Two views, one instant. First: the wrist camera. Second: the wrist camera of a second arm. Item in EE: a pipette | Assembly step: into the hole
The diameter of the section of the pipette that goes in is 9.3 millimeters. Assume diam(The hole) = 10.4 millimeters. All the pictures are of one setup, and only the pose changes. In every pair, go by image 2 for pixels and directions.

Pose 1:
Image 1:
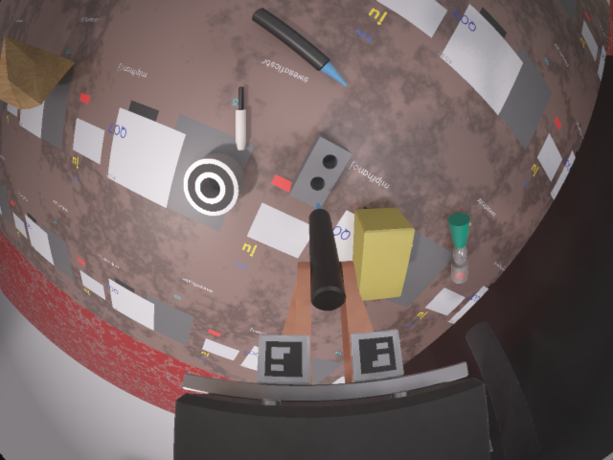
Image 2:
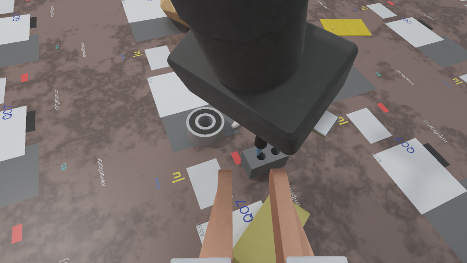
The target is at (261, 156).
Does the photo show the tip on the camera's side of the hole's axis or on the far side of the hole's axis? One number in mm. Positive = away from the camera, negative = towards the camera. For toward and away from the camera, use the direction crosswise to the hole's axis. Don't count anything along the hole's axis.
-8.7
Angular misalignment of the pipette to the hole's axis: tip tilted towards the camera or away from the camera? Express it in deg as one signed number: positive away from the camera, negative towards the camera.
0
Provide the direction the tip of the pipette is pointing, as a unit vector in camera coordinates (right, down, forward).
[-0.05, 0.59, 0.81]

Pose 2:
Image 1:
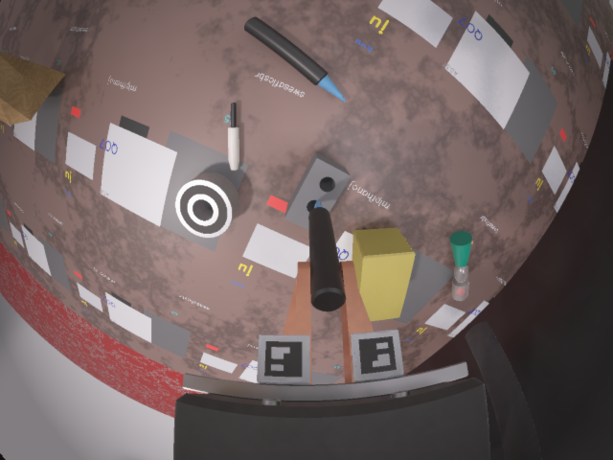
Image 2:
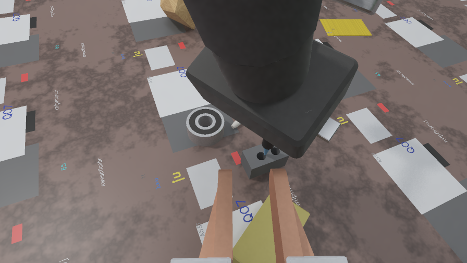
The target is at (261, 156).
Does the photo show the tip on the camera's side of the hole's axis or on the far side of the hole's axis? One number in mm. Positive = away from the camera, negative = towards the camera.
3.1
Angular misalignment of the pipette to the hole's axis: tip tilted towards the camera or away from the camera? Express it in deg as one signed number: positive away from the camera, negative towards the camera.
2
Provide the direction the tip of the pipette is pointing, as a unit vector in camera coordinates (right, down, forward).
[-0.03, 0.56, 0.83]

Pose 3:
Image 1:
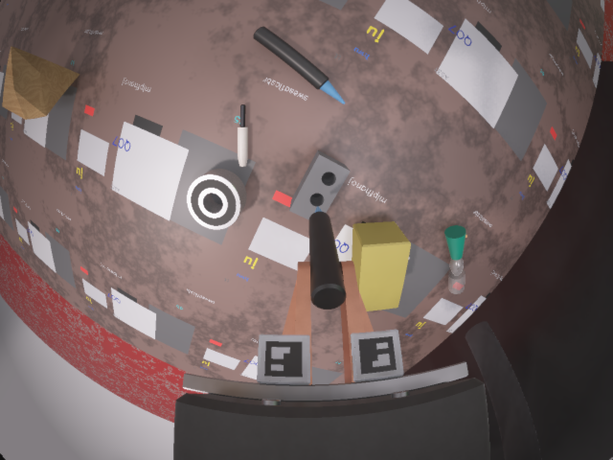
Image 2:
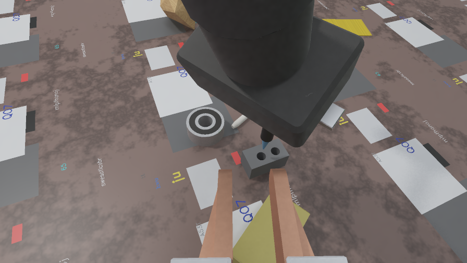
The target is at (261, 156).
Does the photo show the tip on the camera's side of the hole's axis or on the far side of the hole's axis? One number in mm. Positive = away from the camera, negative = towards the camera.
0.0
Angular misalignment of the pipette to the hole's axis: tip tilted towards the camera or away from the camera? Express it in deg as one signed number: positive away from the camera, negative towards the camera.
0
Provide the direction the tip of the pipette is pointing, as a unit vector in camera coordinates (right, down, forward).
[-0.05, 0.59, 0.81]

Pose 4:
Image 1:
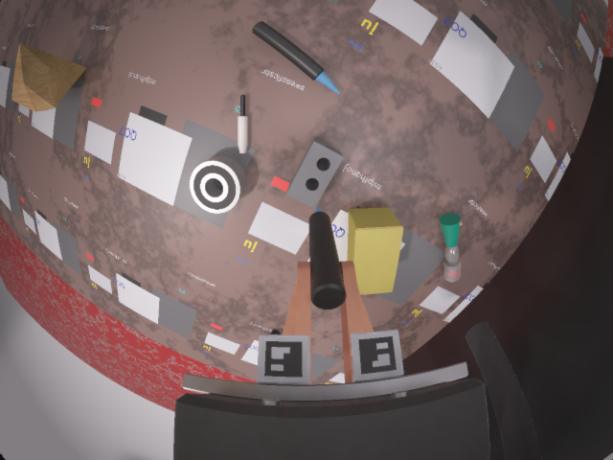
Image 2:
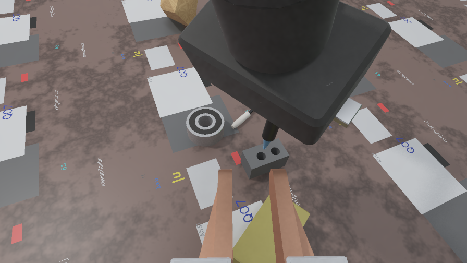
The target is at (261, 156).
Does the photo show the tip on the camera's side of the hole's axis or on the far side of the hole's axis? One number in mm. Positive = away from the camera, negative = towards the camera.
-8.2
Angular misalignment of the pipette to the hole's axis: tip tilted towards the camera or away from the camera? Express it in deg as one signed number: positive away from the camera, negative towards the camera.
-1
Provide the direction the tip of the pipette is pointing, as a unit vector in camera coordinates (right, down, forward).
[-0.09, 0.59, 0.80]

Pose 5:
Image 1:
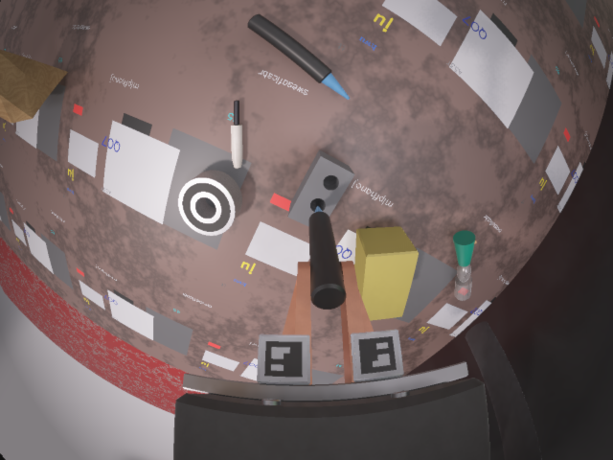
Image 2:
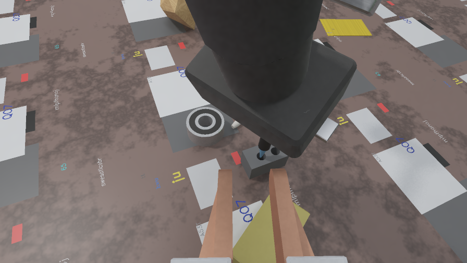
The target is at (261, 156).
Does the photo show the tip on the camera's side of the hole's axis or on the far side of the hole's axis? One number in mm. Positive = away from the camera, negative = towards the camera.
-1.4
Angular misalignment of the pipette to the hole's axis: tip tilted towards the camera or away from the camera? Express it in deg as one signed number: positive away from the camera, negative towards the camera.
-2
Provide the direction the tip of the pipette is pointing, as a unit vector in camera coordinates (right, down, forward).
[-0.09, 0.60, 0.79]

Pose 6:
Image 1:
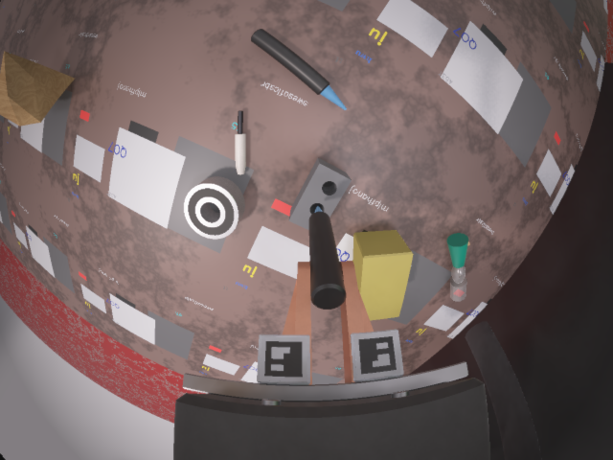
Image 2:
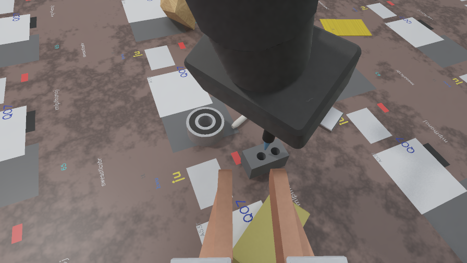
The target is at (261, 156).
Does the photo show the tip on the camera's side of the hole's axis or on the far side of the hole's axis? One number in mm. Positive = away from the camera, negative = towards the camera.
4.5
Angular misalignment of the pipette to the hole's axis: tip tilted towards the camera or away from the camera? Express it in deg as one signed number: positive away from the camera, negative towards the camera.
0
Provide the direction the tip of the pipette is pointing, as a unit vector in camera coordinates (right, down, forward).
[-0.05, 0.59, 0.81]
